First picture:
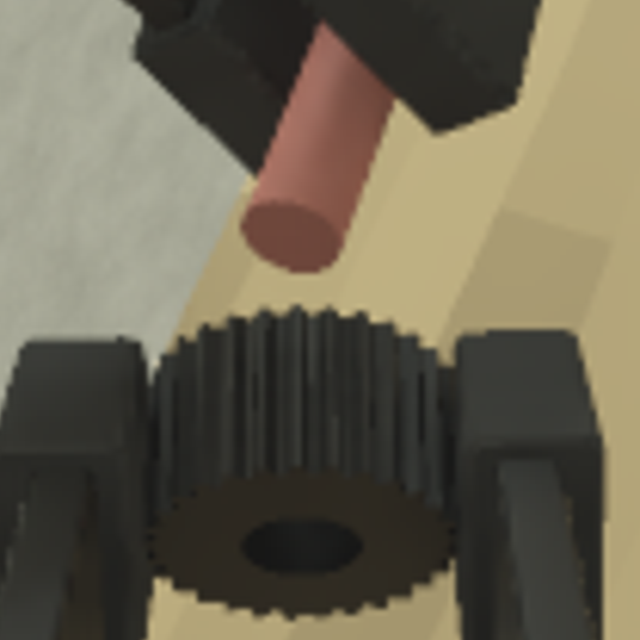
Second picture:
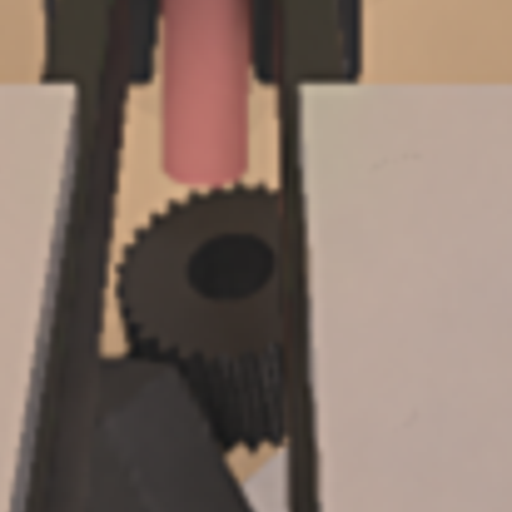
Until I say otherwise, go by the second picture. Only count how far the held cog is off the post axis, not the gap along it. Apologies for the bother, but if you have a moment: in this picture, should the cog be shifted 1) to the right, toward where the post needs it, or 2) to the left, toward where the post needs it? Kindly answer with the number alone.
2
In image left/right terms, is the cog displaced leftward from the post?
No
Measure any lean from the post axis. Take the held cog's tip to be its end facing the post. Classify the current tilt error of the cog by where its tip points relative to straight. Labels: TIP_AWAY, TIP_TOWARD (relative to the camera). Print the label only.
TIP_TOWARD
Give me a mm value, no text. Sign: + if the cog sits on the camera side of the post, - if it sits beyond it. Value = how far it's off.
-4.0
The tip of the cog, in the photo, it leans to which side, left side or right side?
left
